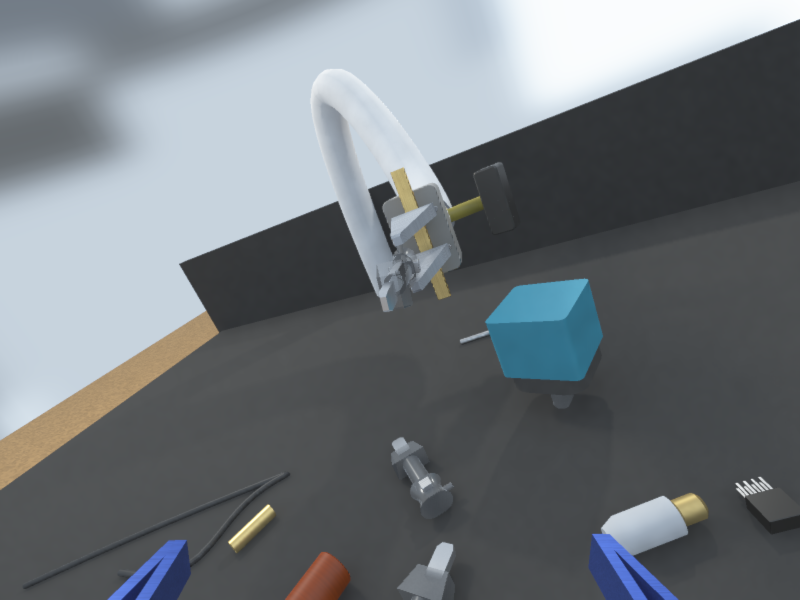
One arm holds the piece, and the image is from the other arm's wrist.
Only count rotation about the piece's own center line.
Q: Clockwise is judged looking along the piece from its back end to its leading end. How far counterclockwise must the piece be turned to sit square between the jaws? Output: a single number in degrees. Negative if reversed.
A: -8.6
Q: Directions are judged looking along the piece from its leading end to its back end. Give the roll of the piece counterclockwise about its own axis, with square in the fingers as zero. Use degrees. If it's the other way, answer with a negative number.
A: -8.6
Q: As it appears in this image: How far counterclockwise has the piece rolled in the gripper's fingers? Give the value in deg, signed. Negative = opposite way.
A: -8.6
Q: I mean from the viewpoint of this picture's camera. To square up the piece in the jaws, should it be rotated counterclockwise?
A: yes
